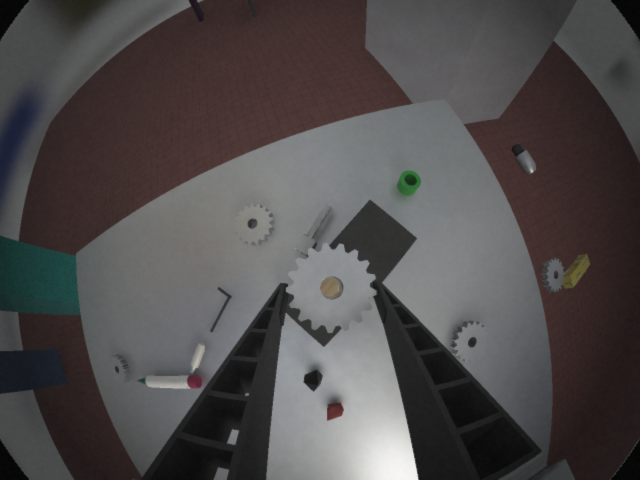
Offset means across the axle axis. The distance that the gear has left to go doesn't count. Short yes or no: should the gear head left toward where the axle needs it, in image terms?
Yes
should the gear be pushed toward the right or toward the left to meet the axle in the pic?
toward the left
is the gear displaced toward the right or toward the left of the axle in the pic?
toward the right
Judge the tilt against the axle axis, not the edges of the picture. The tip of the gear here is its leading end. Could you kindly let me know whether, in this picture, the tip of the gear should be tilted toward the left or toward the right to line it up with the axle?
The tip should be tilted toward the right.
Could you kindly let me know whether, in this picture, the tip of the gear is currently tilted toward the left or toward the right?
The tip is tilted toward the left.
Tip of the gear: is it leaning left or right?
Left.
